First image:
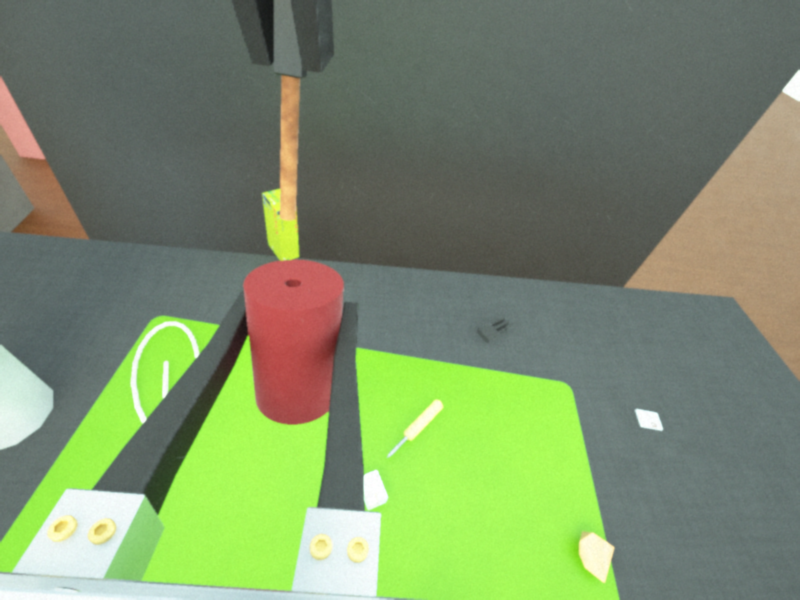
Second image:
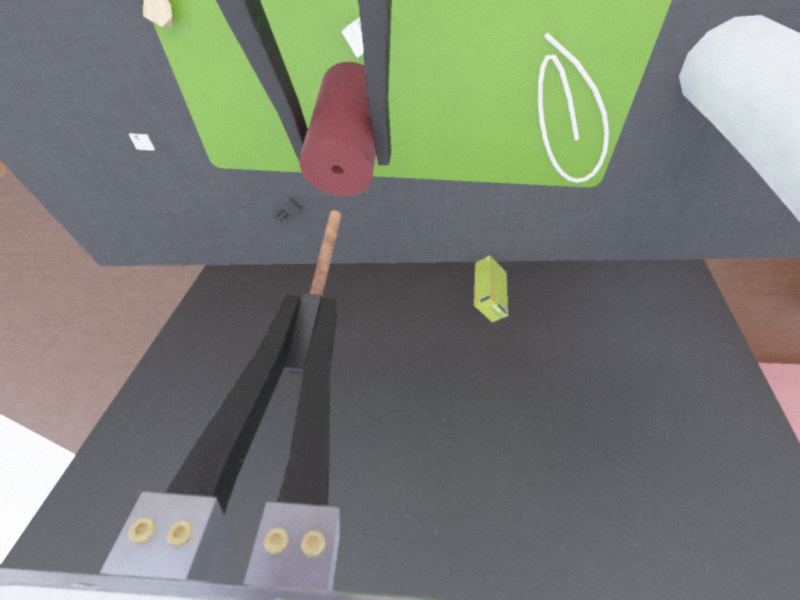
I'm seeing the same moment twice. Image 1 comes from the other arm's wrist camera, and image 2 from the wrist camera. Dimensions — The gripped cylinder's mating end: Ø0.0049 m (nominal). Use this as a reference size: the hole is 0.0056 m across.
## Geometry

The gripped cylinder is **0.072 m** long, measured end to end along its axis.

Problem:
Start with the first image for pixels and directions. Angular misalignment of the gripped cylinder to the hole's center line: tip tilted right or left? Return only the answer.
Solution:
Left

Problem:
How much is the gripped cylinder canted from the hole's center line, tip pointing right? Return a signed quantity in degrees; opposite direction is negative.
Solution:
-2.6

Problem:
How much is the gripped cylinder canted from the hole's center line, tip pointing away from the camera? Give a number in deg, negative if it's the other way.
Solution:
-1.1

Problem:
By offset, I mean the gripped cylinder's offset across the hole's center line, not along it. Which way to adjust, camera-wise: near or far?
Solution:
Near.

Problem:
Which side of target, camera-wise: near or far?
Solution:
Far.
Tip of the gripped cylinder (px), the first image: (287,217)
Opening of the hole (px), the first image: (293,282)
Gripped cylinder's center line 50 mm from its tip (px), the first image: (291,39)
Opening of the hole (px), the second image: (337,170)
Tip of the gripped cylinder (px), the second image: (335,214)
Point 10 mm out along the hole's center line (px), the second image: (333,187)
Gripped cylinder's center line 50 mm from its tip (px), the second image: (310,317)
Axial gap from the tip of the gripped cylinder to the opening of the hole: 22.6 mm
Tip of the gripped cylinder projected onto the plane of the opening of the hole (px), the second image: (343,176)
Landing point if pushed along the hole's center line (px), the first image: (289,276)

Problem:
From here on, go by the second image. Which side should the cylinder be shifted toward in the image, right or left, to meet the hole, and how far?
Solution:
Left, 3.3 mm

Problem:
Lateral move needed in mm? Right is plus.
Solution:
-3.3 mm
